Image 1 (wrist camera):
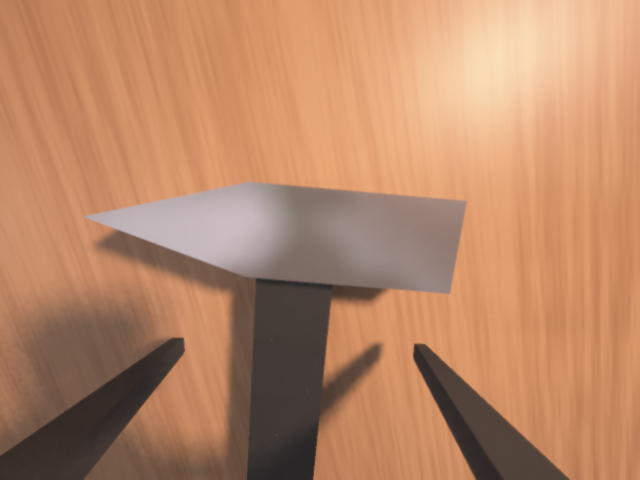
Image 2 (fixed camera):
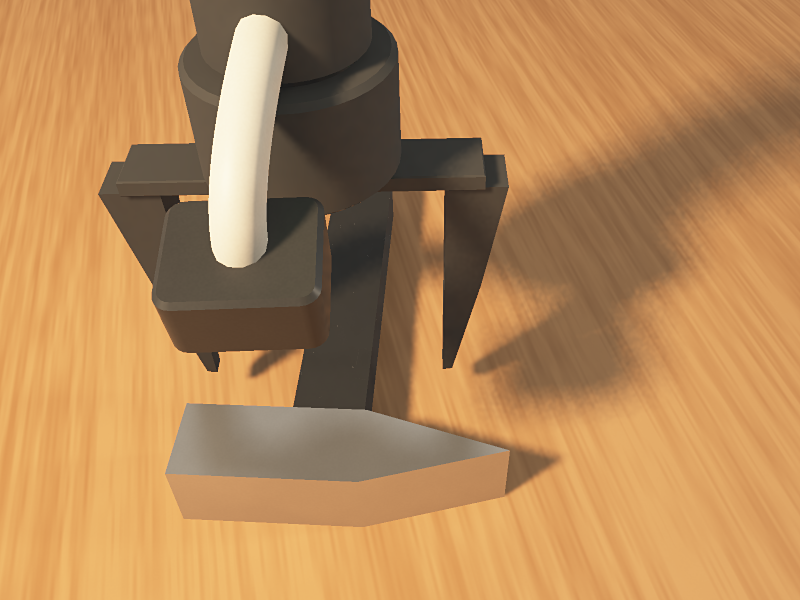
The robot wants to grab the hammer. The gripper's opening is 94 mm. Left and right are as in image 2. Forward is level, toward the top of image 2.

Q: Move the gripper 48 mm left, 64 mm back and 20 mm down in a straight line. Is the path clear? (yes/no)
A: no
